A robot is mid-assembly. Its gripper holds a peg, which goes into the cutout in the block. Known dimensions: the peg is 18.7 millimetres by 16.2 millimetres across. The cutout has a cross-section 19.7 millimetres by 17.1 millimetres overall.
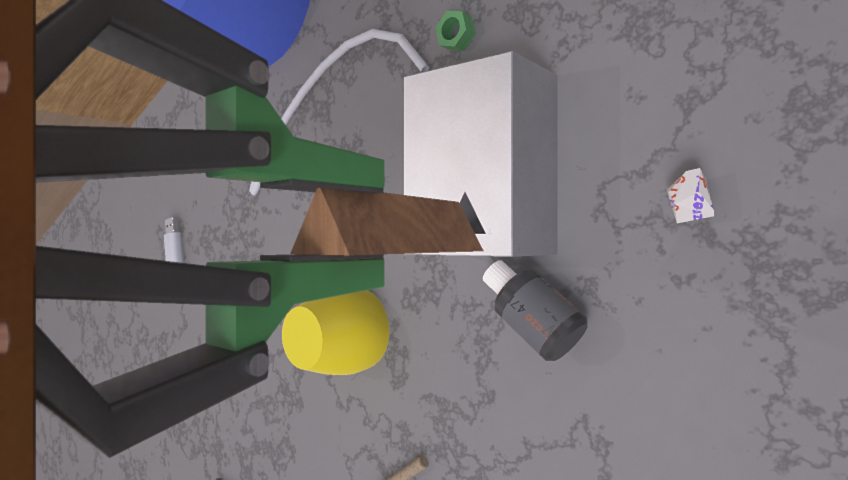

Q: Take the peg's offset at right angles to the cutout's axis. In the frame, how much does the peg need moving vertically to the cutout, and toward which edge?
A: 5.4 mm, toward the top edge
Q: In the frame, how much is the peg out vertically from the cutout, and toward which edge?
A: 5.4 mm, toward the bottom edge
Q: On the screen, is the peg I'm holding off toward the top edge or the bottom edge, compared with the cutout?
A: bottom
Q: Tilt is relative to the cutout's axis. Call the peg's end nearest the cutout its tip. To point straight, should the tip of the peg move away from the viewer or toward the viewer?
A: toward
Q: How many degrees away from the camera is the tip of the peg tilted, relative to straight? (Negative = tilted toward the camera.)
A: 5.1°
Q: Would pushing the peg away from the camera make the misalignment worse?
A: No
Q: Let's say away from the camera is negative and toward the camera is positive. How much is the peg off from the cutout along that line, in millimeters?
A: +19.8 mm
